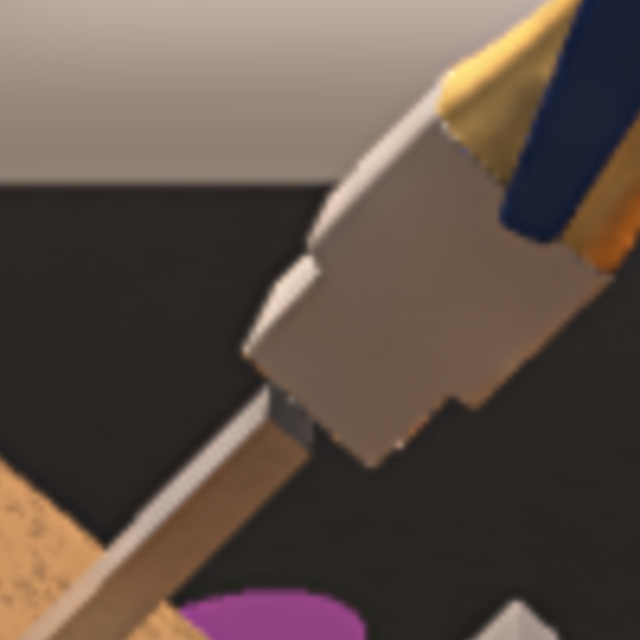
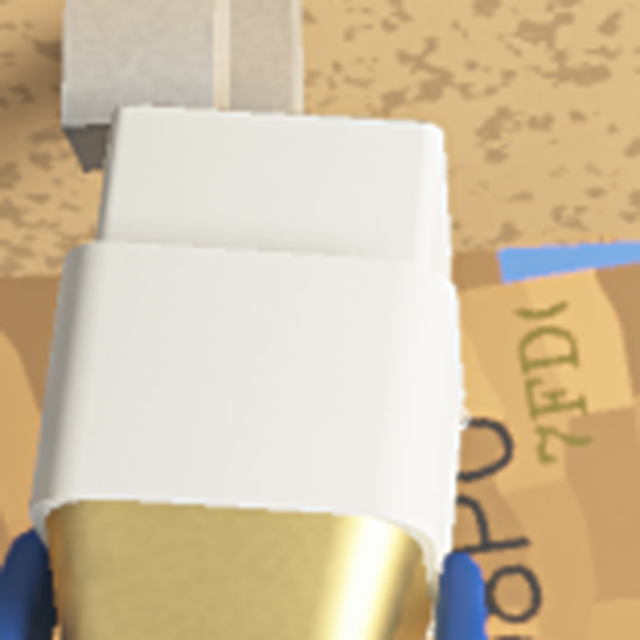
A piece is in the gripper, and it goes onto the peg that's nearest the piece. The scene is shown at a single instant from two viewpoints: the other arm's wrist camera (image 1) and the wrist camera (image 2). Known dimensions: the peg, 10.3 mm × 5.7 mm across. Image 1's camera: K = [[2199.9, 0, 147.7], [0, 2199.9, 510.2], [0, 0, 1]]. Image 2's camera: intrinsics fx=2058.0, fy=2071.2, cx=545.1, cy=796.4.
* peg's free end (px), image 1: (290, 417)
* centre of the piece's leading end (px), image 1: (321, 376)
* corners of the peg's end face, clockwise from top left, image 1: (270, 381), (313, 419), (310, 455), (265, 415)
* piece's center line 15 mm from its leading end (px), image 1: (427, 271)
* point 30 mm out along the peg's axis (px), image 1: (516, 188)
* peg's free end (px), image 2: (147, 145)
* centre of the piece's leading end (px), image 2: (290, 182)
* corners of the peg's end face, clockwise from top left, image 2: (61, 126), (213, 117), (229, 164), (83, 172)
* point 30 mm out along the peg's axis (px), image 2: (140, 556)
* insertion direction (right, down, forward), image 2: [-0.04, -0.96, 0.26]
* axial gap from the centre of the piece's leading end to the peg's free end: 2.7 mm
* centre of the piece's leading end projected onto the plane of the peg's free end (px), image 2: (289, 148)
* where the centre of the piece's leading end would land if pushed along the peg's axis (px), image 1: (303, 394)

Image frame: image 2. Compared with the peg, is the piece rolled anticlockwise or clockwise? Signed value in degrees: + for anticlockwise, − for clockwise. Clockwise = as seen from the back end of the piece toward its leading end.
-3

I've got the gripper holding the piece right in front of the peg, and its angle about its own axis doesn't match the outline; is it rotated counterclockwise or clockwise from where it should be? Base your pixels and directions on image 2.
It's rotated 3° clockwise from where it should be.

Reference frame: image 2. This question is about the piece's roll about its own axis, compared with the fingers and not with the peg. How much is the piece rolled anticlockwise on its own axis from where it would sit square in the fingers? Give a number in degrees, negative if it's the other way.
0

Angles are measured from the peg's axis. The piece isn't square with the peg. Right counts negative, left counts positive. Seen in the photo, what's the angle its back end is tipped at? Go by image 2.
6°

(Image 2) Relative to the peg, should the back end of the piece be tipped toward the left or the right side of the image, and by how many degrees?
Toward the right side, 6 degrees

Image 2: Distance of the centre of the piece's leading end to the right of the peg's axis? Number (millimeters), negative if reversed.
9.7
